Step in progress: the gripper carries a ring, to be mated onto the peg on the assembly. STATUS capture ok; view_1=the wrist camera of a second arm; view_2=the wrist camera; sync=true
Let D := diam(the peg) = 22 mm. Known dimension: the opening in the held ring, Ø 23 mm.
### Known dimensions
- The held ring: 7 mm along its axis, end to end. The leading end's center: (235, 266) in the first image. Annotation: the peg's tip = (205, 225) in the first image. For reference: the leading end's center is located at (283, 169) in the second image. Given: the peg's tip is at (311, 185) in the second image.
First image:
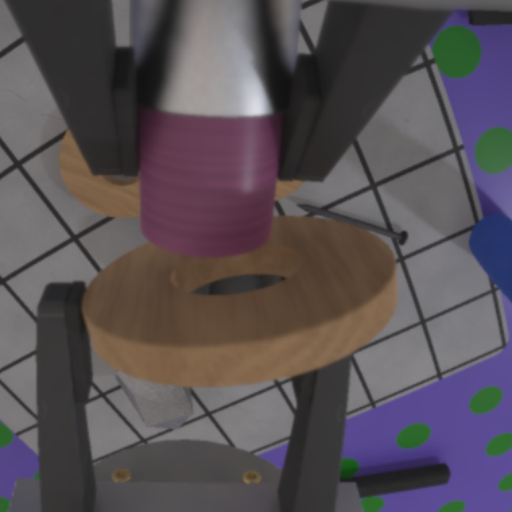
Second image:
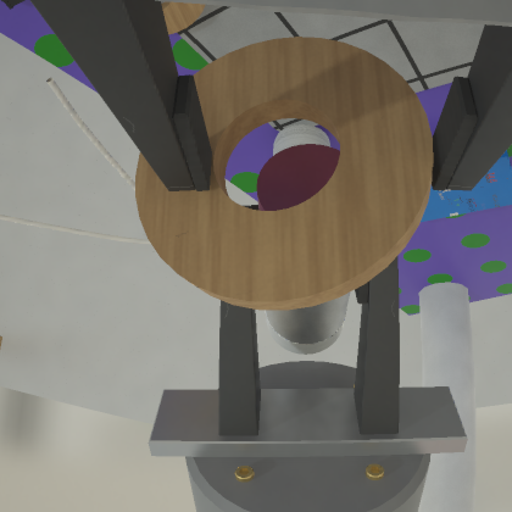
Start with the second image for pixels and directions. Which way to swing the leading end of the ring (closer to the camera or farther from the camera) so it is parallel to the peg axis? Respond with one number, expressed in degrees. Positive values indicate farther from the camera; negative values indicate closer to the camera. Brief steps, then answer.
Leading end at (283, 169)
10 mm back along its center line: (270, 142)
If it were straight, that would be at (282, 134)
The difference has a component of 6.7 px closer to the camera
At about 4.34 px/mm, that's 6.7 / 4.34 = 1.5 mm
Its tail end leans asin(1.5 / 10) = 9° that way, so its leading end points farther from the camera
=> -9
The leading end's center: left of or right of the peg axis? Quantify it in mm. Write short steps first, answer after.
Leading end at (283, 169), peg at (311, 185)
Gap along the axis ≈ 7.0 mm
Pushed straight on, it lands at (284, 190)
Its miss has a component of 27.4 px left
Scale that way ≈ 5.05 px/mm
Offset = 27.4 / 5.05 = 5.4 mm
=> Left, 5.4 mm
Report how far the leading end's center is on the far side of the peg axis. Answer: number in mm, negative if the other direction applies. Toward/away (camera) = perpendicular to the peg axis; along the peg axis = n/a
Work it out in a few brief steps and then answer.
The second image: leading end at (283, 169), peg at (311, 185)
The first image: leading end at (235, 266), peg at (205, 225)
Let g be the gap along the axis, d the offset away from the second image's camera, and s the offset to the right in the second image
s ≈ -5.4 mm
In the second image it looks 2.9 mm out along the axis: 0.58 g + 0.81 d + 0.03 s = 2.9
In the first image it looks 6.7 mm out along the axis: 0.9 g - 0.44 d + 0.04 s = 6.7
Solving: g = 7.1 mm, d = -1.3 mm
=> -1.3
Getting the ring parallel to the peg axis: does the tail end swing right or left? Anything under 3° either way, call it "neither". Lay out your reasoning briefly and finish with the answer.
Leading end at (283, 169)
10 mm back along its center line: (270, 142)
If it were straight, that would be at (282, 134)
The difference has a component of 12.0 px left
At about 5.86 px/mm, that's 12.0 / 5.86 = 2.0 mm
Its tail end leans asin(2.0 / 10) = 12° that way, so its leading end points right
=> Right
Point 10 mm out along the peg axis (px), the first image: (203, 276)
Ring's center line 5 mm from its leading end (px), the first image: (240, 292)
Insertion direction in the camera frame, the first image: [0.01, -0.75, -0.66]
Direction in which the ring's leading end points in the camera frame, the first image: [-0.20, -0.83, -0.52]
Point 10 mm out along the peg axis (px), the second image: (313, 154)
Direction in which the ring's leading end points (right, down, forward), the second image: [0.22, 0.14, 0.97]
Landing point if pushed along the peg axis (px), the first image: (238, 229)
